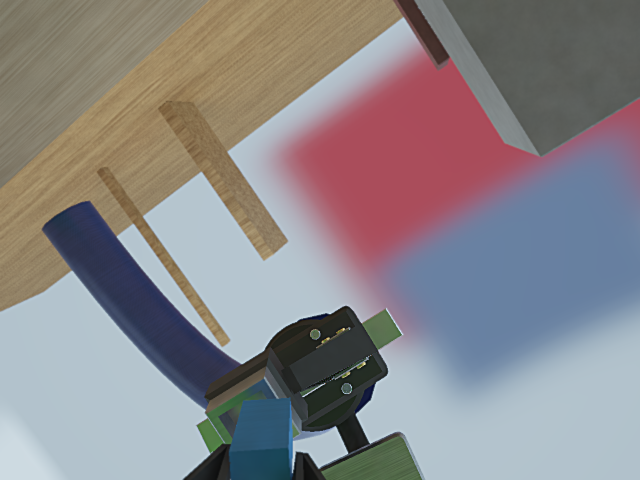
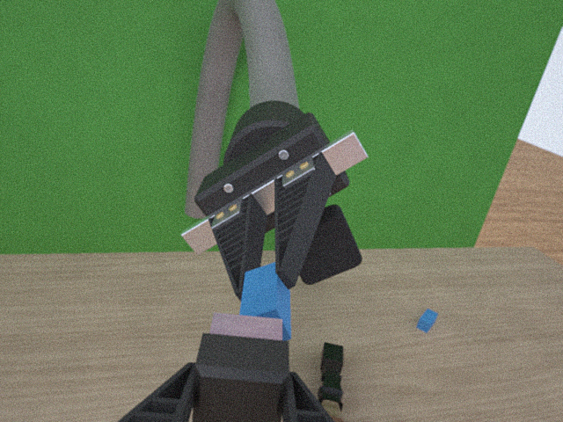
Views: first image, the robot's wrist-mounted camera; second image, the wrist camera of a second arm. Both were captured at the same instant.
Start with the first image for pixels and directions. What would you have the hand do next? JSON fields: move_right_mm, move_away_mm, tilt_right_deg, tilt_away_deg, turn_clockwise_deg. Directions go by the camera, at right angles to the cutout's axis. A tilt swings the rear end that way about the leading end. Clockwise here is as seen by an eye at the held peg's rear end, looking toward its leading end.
{"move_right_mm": -4.0, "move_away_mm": 4.0, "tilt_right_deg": 0, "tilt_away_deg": 0, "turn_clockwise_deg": -29}
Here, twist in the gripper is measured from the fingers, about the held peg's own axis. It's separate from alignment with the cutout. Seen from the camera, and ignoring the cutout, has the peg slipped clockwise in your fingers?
No
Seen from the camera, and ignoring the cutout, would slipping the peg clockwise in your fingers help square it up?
Yes
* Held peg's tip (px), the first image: (268, 422)
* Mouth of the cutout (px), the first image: (253, 424)
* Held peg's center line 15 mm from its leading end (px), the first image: (264, 449)
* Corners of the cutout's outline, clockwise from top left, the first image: (217, 416), (261, 390), (287, 431), (245, 457)
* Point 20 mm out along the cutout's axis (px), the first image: (245, 460)
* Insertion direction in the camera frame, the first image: [-0.04, -0.07, 1.00]
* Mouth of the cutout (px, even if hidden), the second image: (245, 341)
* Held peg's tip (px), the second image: (265, 330)
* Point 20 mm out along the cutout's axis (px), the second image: (250, 300)
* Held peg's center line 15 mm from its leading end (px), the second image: (266, 301)
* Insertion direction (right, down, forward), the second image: [0.00, 0.42, -0.91]
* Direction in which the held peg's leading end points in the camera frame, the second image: [0.00, 0.42, -0.91]
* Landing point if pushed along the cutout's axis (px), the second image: (264, 344)
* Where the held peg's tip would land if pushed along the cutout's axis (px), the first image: (269, 412)
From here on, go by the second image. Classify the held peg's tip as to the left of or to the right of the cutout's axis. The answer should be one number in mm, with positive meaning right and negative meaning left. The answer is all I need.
5.6
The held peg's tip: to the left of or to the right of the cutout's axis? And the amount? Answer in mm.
5.6 mm right
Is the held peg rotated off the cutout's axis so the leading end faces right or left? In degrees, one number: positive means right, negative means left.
0.0
